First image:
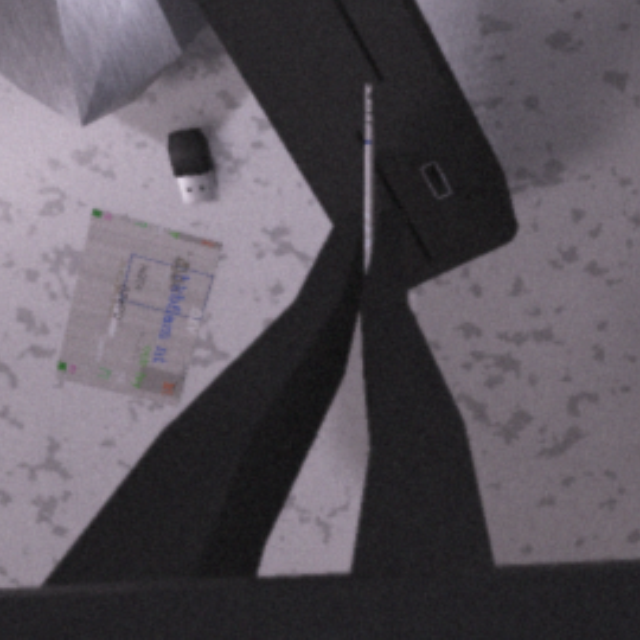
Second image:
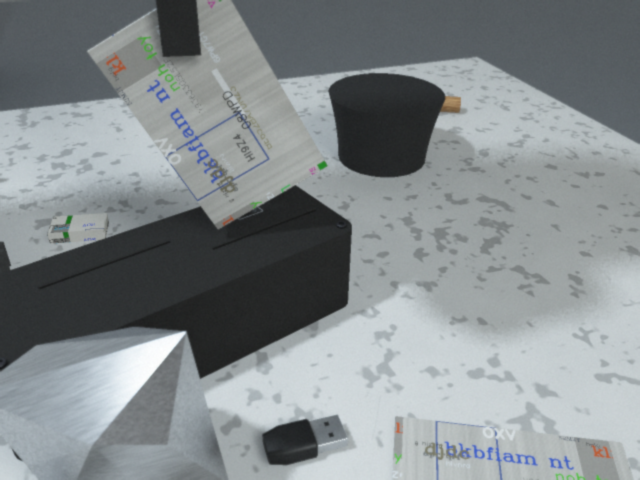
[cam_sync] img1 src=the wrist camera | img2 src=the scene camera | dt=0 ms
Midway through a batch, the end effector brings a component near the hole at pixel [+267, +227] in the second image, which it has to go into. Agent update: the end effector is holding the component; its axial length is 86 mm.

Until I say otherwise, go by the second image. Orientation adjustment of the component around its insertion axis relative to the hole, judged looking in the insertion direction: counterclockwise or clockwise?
counterclockwise

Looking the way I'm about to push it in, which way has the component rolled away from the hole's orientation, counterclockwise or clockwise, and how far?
Clockwise, 26.4°.

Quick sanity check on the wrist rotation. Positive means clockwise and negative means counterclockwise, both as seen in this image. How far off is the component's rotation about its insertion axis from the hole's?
26.4°

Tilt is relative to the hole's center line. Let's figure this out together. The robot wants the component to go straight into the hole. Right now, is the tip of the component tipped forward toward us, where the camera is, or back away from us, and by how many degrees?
Forward toward us, 3.7 degrees.

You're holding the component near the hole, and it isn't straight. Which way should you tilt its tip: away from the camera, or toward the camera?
away

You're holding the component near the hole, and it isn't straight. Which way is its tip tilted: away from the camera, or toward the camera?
toward

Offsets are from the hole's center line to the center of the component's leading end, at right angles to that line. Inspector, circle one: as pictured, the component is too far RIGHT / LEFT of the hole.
Right

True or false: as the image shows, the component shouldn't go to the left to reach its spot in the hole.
False

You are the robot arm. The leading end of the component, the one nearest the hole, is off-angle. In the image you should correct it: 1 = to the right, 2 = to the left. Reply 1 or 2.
2

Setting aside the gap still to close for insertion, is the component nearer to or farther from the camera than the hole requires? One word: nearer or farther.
nearer
